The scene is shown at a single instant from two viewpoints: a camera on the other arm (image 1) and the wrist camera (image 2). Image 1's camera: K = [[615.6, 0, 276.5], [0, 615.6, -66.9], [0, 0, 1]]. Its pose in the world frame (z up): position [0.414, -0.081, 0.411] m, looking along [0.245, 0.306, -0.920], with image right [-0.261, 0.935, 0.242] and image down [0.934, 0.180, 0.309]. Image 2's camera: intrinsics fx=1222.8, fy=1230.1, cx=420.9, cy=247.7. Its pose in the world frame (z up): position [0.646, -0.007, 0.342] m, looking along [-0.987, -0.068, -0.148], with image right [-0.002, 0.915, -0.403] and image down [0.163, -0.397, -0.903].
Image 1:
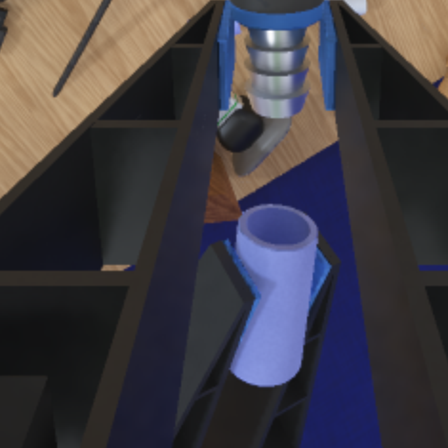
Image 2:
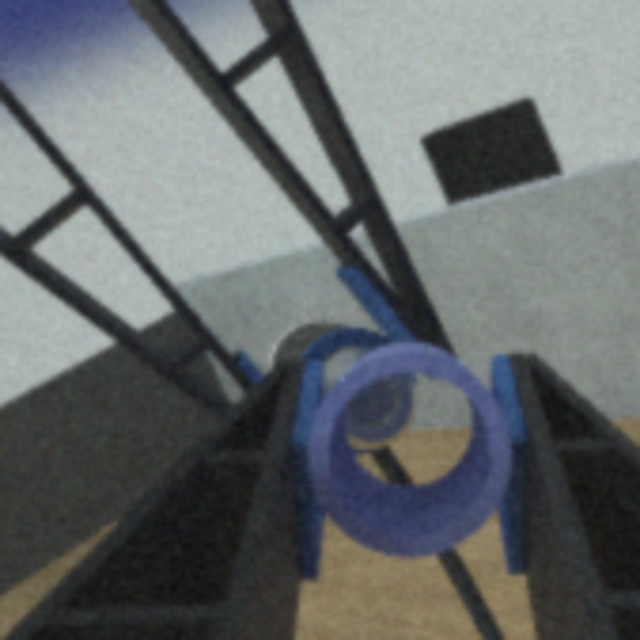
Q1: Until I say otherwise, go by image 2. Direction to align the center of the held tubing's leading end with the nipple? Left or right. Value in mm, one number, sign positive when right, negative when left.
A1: 0
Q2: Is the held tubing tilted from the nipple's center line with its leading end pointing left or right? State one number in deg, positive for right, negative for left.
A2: +9
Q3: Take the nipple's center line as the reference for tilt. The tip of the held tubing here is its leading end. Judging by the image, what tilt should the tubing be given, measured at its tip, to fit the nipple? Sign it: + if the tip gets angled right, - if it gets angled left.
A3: -9°
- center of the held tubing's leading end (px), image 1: (278, 225)
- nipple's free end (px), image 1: (277, 105)
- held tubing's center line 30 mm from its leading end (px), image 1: (263, 347)
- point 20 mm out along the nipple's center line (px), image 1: (278, 187)
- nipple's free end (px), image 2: (373, 401)
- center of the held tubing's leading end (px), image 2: (408, 421)
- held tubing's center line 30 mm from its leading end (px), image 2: (409, 452)
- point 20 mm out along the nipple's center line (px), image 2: (396, 414)
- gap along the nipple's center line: 30 mm
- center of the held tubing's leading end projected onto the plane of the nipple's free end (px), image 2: (373, 401)
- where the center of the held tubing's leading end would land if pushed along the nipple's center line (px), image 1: (277, 105)
